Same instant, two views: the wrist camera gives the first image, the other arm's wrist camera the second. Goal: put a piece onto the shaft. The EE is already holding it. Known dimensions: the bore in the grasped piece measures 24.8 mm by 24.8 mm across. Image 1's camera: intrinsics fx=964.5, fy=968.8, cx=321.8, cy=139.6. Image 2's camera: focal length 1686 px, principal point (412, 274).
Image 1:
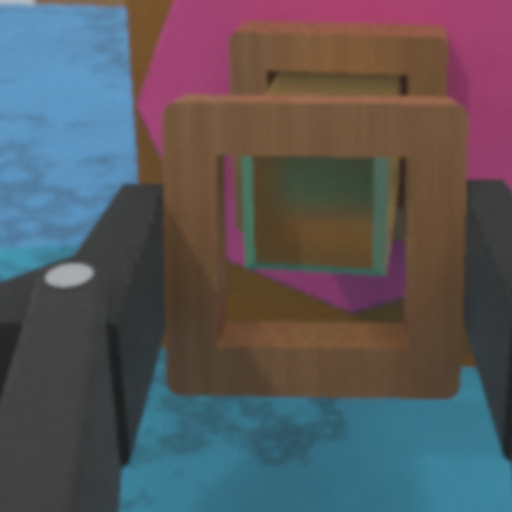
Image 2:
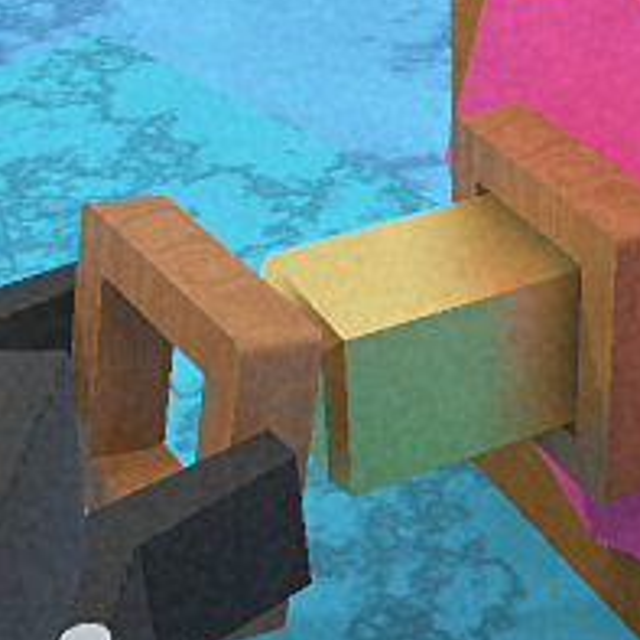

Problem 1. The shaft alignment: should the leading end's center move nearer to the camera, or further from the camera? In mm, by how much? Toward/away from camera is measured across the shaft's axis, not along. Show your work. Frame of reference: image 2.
Image 2: leading end at (221, 405), shaft at (292, 379)
Image 1: leading end at (315, 234), shaft at (312, 210)
Let g be the gap along the axis, d the offset away from image 2's camera, and s the offset downward in image 2
s ≈ 0.5 mm
In image 2 it looks 8.7 mm out along the axis: 0.95 g + 0.31 d = 8.7
In image 1 it looks 3.0 mm out along the axis: 0.41 g + 0.73 d + 0.54 s = 3.0
Solving: g = 9.7 mm, d = -1.7 mm
Final answer: further, 1.7 mm

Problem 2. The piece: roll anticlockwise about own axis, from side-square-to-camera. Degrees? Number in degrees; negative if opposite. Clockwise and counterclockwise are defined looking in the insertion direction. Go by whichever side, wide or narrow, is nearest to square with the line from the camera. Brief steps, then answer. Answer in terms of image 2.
Across its leading end, its midline runs from (206, 543) to (237, 255)
Square to the camera, that would run from (252, 569) to (191, 242)
So it's rolled about 34° clockwise
Final answer: -34

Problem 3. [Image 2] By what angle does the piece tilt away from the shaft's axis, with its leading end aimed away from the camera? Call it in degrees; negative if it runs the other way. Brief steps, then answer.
If it were straight, the piece would be seen about 74° from end-on
It's seen about 63° from end-on
Its rear end leans 74 - 63 = 11° nearer to the camera, so its leading end points further from the camera
Final answer: 11

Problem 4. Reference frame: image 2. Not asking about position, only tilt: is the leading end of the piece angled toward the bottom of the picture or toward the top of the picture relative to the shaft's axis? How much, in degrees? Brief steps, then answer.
Leading end at (221, 405)
10 mm back along its center line: (142, 420)
If it were straight, that would be at (139, 430)
The difference has a component of 8.6 px toward the top of the picture
At about 8.95 px/mm, that's 8.6 / 8.95 = 1.0 mm
Its rear end leans asin(1.0 / 10) = 6° that way, so its leading end points toward the bottom of the picture
Final answer: down, 6 degrees

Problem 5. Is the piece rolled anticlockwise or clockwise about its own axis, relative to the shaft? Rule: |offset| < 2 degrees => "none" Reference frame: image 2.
none
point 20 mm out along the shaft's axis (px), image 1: (292, 272)
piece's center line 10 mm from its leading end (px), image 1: (313, 253)
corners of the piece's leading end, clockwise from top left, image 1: (175, 94), (459, 97), (451, 370), (178, 366)
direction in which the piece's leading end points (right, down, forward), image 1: [0.02, -0.14, 0.99]
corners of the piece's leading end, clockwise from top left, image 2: (160, 188), (327, 331), (286, 635), (136, 464)
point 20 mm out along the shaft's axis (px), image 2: (132, 428)
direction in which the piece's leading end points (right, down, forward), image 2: [0.82, -0.13, 0.56]
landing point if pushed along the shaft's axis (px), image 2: (298, 381)
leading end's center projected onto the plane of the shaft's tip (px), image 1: (324, 207)
